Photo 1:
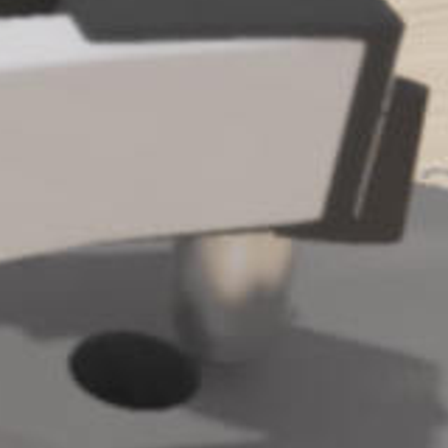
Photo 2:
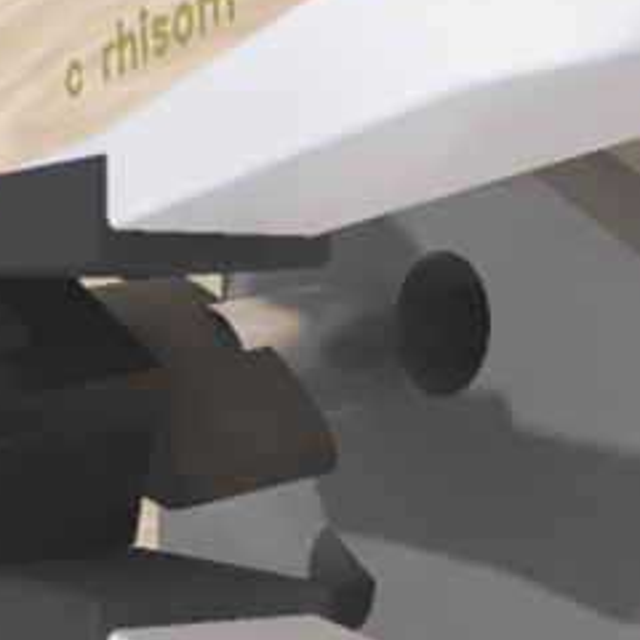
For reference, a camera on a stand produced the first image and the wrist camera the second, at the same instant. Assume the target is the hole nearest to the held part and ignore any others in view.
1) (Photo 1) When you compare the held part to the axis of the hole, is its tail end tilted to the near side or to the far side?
far side

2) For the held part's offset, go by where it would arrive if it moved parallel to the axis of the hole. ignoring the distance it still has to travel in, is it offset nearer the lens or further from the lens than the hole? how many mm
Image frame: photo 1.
further from the lens, 6.2 mm

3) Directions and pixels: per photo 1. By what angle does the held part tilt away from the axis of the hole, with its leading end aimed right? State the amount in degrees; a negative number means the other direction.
3

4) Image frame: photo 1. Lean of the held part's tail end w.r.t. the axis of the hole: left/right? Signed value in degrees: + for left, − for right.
3

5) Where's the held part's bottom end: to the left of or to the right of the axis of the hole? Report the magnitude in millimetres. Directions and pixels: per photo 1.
right, 8.6 mm

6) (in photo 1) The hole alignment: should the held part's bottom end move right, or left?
left
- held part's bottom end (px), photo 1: [220, 344]
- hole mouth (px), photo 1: [134, 370]
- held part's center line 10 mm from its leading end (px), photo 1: [232, 261]
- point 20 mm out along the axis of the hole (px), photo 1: [164, 215]
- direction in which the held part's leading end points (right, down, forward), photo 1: [-0.06, 0.89, 0.44]
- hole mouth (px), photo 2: [440, 324]
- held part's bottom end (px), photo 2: [365, 340]
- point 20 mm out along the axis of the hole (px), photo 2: [274, 323]
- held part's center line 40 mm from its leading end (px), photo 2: [24, 414]
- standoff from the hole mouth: 1.3 mm
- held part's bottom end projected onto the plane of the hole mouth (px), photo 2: [376, 340]
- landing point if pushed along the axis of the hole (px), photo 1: [218, 354]

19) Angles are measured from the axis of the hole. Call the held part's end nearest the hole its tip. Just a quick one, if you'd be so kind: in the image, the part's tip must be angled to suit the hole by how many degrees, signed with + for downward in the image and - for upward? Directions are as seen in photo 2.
+10°

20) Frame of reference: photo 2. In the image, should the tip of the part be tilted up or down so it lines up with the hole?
down

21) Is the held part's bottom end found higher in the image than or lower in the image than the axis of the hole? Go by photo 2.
lower

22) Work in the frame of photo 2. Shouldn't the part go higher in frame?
Yes
